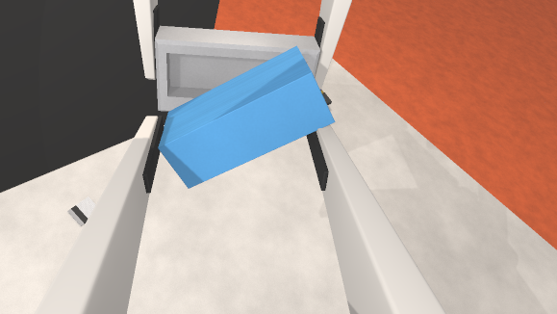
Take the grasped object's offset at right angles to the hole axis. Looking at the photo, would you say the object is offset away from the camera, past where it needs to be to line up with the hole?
Yes
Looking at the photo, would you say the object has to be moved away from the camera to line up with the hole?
No
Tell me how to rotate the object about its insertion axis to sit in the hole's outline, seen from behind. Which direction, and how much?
Clockwise, 32.7 degrees
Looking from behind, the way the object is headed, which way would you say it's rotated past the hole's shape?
Counterclockwise.
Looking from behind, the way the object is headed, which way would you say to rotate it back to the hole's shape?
Clockwise.
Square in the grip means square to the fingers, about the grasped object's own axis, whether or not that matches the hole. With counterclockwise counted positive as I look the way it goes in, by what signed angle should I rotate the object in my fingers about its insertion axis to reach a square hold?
-27.4°
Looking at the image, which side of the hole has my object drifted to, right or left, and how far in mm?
Right, 2.5 mm
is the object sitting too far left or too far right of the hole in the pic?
too far right
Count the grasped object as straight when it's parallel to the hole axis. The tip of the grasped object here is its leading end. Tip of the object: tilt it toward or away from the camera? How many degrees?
Toward, 7.5°
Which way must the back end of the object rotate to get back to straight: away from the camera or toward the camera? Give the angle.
Away from the camera, 7.5°
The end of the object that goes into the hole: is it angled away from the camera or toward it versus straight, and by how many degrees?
Away from the camera, 7.5°
